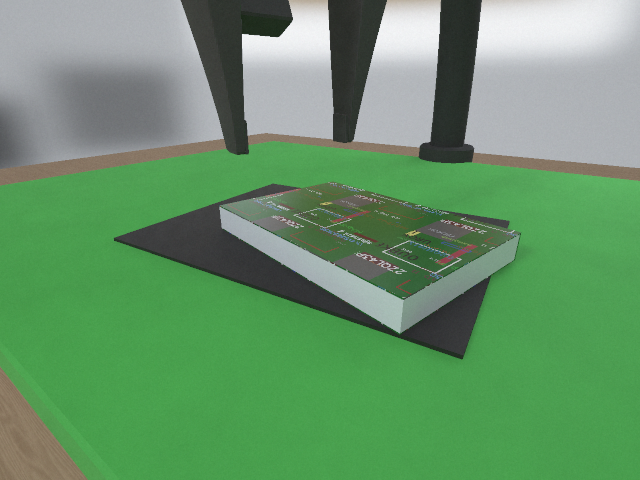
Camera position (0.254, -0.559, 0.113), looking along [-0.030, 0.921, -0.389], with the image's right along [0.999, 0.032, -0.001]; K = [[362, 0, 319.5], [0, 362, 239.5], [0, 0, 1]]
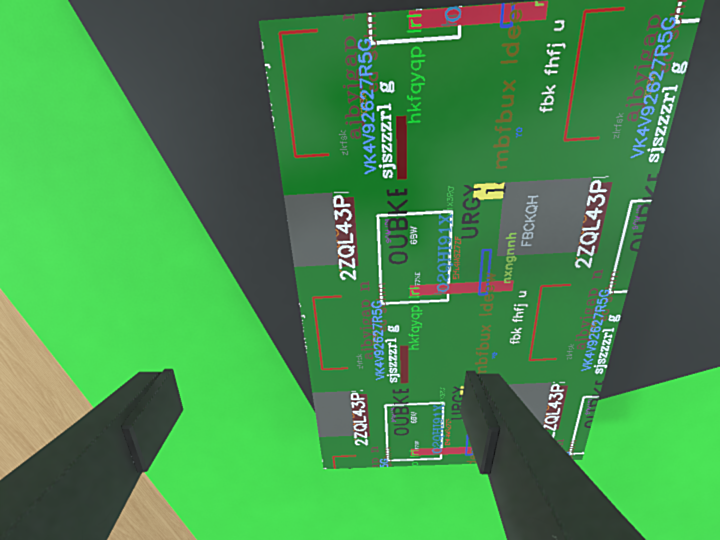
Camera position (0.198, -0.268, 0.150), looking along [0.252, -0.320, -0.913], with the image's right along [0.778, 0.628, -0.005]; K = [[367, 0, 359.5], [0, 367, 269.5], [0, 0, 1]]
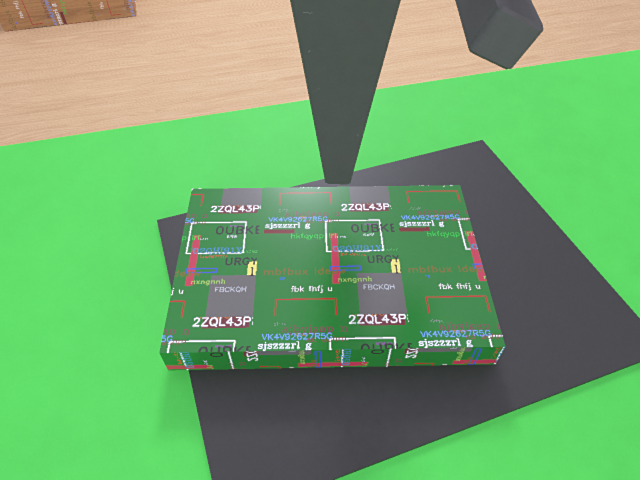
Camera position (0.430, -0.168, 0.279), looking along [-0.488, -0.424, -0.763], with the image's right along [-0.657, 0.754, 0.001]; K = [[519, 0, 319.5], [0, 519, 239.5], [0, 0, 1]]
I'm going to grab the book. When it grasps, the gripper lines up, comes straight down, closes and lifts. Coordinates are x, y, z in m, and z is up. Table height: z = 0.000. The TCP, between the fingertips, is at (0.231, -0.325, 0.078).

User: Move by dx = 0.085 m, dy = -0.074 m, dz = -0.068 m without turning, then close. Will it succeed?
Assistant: No
